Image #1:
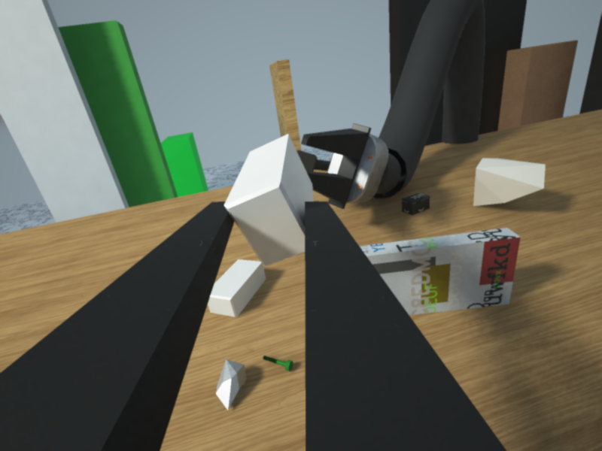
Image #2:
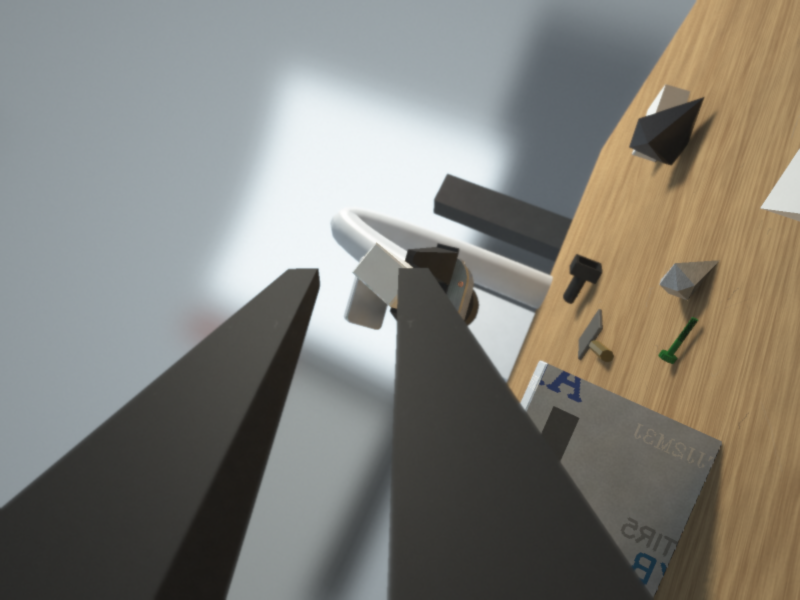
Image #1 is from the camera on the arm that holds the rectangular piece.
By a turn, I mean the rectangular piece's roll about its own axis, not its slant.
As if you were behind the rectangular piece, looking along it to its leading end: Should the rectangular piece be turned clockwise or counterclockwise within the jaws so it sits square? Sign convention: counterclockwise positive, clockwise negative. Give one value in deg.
-24
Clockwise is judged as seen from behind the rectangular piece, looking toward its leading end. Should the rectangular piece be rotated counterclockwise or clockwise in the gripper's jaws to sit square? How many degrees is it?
24 deg clockwise
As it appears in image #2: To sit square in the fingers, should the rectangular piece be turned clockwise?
no
